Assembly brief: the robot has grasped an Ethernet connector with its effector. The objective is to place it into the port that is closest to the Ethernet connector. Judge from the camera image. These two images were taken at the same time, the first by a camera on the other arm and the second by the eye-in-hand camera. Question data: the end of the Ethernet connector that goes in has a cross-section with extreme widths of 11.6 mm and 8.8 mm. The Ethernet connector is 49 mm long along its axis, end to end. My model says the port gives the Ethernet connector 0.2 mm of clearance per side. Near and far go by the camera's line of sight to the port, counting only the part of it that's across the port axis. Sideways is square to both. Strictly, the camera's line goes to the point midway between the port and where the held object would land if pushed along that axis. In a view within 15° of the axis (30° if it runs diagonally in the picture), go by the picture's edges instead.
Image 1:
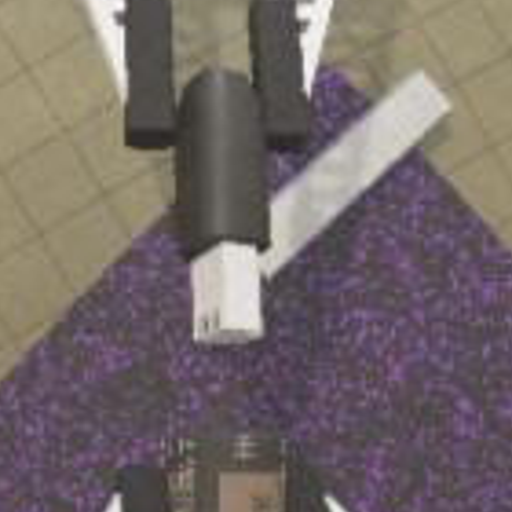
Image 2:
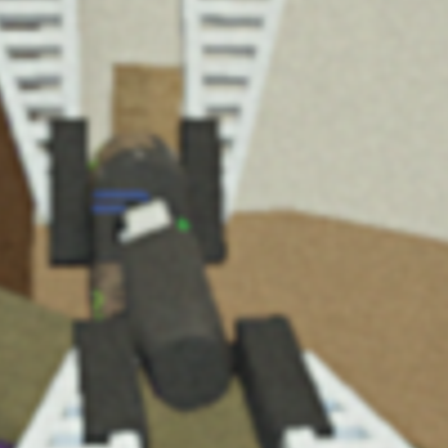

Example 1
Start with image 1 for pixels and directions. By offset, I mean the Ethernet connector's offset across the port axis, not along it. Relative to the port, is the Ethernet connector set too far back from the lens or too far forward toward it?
Too far forward toward the lens, 4.4 mm.
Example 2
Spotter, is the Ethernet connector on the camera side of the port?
Yes
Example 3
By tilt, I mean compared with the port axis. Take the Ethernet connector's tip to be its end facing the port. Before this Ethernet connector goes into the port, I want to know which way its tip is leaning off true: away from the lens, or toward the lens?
Toward the lens
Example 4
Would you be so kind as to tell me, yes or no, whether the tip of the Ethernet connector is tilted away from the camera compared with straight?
No
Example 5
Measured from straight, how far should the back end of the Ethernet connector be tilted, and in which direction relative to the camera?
6°, toward the camera
